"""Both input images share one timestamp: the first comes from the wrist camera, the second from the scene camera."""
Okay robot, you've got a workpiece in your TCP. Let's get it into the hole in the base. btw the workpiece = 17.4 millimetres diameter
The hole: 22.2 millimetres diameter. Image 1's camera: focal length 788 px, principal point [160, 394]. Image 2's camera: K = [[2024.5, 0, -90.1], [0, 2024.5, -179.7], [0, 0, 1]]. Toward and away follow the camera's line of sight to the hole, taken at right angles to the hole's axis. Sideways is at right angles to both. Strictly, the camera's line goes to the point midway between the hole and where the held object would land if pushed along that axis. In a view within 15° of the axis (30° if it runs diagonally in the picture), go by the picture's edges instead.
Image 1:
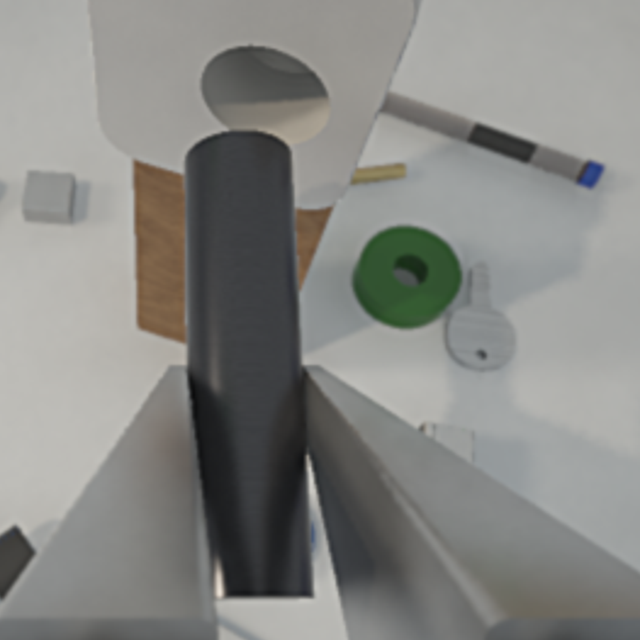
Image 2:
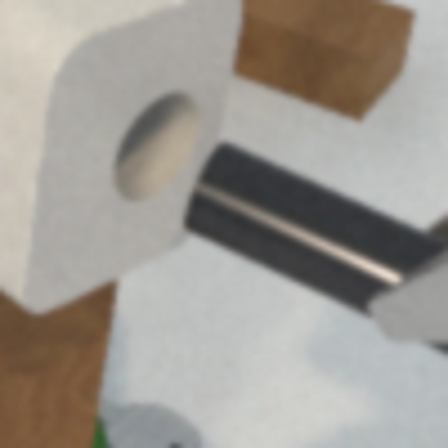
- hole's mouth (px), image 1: [264, 99]
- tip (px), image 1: [237, 161]
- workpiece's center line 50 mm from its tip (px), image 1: [247, 467]
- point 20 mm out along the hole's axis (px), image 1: [228, 196]
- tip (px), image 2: [206, 185]
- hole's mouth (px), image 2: [157, 147]
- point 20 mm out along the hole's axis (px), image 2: [239, 201]
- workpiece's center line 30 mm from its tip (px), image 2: [364, 259]
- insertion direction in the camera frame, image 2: [-0.64, -0.37, 0.68]
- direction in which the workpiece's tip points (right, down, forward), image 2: [-0.84, -0.35, 0.41]
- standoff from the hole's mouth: 13 mm
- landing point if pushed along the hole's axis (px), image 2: [154, 151]
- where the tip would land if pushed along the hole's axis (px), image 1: [260, 100]
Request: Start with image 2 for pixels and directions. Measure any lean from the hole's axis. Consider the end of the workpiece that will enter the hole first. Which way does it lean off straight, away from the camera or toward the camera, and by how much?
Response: Toward the camera, 18°
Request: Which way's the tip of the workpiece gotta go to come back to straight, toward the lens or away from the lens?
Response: Away
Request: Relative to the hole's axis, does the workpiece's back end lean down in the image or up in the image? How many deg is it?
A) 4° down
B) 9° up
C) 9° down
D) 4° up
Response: B
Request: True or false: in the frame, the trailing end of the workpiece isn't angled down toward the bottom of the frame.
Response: True
